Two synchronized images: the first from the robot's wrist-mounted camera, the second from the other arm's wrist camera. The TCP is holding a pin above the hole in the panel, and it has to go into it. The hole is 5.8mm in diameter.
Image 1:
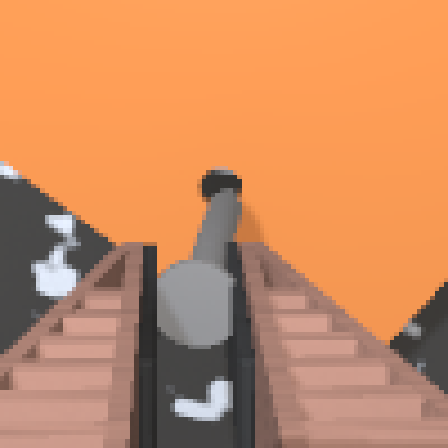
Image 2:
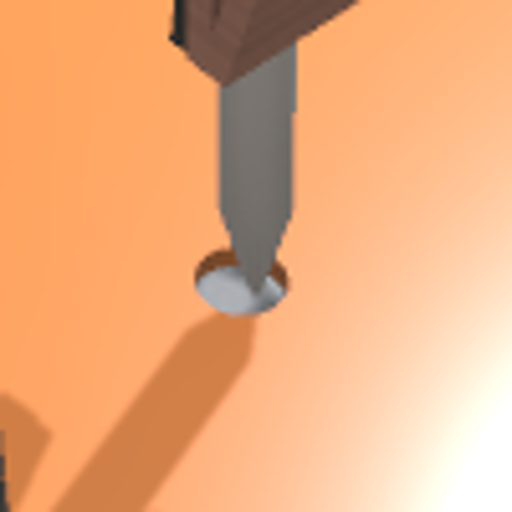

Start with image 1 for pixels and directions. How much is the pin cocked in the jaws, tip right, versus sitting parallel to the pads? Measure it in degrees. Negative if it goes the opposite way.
+9
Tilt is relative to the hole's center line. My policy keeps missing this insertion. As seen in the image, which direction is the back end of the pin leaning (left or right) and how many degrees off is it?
Left, 6 degrees
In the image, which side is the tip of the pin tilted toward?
Right
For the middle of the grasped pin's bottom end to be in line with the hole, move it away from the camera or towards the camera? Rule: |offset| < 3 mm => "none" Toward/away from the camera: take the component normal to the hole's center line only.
none
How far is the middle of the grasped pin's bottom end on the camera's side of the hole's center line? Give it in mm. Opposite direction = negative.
0
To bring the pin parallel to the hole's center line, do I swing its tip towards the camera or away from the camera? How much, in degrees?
0°
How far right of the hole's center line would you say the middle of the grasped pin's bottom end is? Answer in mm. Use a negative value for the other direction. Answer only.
+1
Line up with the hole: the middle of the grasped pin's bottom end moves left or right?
left
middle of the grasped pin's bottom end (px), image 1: (230, 189)
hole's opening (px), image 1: (220, 188)
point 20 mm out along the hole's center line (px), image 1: (218, 246)
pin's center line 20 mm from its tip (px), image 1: (213, 248)
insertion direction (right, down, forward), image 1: [0.04, -0.26, 0.96]
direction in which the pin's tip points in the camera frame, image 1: [0.14, -0.26, 0.96]
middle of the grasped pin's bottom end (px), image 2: (255, 291)
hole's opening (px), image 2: (241, 280)
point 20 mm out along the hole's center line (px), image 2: (267, 27)
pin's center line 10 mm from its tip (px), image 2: (256, 162)
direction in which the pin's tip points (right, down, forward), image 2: [0.00, 0.67, 0.75]
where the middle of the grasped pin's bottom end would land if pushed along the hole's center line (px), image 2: (255, 293)
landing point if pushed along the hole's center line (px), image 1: (230, 189)
